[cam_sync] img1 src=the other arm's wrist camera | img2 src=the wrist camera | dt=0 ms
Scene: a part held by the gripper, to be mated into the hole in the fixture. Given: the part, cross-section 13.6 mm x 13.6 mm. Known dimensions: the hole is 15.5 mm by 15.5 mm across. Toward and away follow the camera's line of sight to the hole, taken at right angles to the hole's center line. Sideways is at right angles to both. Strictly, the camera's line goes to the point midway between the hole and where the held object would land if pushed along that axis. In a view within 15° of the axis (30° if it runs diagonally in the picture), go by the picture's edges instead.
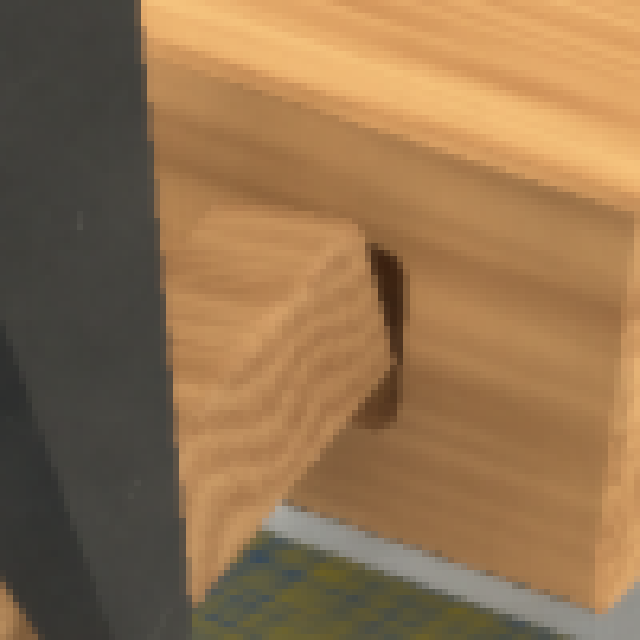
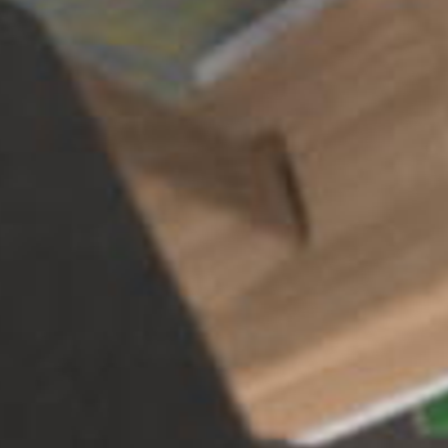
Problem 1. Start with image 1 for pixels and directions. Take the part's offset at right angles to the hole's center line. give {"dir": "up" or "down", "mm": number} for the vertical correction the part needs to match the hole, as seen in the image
{"dir": "down", "mm": 2}
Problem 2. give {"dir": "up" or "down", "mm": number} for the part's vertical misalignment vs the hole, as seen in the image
{"dir": "up", "mm": 2}
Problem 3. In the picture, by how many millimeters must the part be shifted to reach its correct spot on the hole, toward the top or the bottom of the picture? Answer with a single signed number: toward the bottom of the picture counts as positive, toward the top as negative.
+2 mm
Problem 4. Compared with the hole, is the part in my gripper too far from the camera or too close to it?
It's too close to the camera.
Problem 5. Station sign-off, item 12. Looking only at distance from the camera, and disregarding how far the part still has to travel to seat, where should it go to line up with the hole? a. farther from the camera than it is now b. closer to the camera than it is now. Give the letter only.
a
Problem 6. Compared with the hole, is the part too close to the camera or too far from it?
Too close
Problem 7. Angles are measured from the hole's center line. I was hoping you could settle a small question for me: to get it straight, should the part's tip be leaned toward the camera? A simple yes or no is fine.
No
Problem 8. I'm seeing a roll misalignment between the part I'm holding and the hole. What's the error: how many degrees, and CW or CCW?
12.1° CCW
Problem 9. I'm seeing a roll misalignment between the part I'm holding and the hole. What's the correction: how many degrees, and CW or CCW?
12.1° CW
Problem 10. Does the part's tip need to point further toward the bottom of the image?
Yes
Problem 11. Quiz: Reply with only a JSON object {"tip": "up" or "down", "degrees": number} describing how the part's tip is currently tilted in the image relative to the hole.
{"tip": "up", "degrees": 6.7}
